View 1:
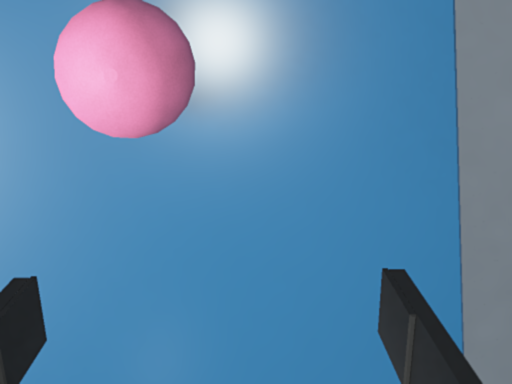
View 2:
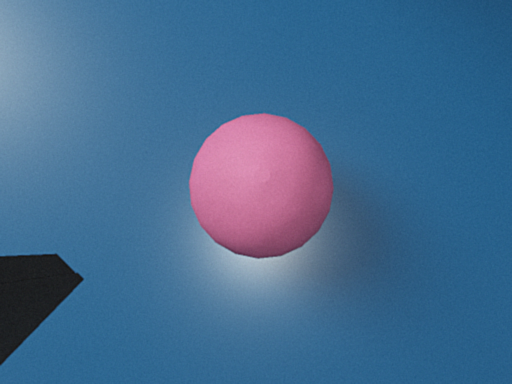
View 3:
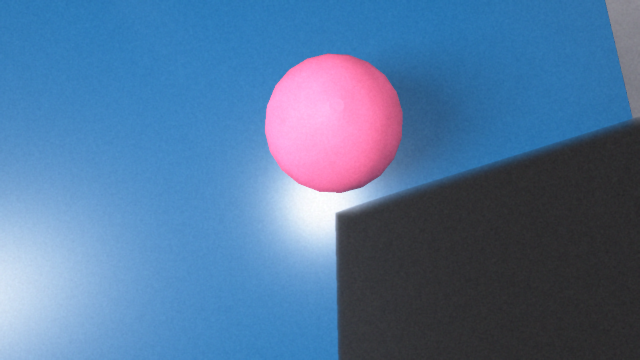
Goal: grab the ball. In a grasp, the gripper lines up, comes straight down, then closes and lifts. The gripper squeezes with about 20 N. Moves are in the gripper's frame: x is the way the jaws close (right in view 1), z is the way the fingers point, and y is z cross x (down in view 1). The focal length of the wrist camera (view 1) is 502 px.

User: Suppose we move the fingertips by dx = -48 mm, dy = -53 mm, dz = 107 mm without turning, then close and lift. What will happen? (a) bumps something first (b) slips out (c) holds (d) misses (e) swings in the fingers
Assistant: b

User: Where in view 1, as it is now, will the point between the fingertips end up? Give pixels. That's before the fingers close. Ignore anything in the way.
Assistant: (113, 78)

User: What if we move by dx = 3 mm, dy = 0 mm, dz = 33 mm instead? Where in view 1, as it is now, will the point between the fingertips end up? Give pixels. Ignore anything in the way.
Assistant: (225, 254)

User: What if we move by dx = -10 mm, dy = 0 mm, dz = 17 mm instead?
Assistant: (184, 276)

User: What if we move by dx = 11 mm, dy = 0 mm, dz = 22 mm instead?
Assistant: (251, 267)

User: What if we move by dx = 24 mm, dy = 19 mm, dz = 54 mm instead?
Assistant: (284, 275)

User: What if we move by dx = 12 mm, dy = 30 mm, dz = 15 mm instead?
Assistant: (256, 360)

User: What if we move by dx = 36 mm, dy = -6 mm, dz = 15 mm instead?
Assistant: (332, 258)

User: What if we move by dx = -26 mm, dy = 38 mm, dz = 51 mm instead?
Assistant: (157, 326)
